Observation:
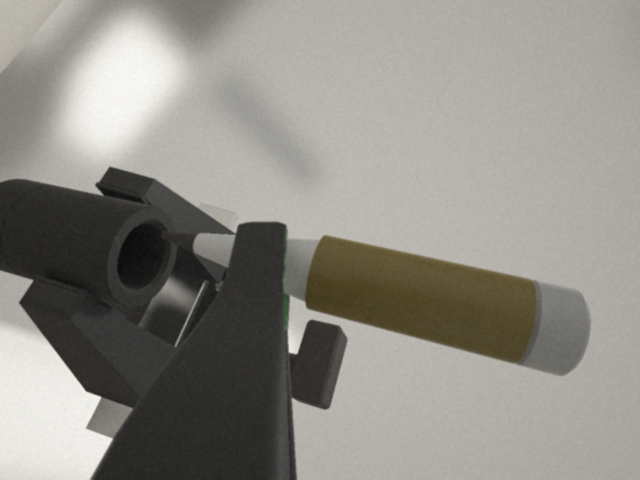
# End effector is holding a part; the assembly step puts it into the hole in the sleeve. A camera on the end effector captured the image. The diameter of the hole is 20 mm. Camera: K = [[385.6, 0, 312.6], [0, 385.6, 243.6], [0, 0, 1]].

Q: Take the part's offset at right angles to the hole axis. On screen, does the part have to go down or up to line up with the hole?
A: Down
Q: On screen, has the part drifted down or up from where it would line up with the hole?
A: Up
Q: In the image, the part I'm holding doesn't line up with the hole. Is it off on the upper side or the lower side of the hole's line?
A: upper
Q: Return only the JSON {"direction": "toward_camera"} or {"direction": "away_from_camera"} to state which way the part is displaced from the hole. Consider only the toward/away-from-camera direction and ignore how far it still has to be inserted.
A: {"direction": "toward_camera"}
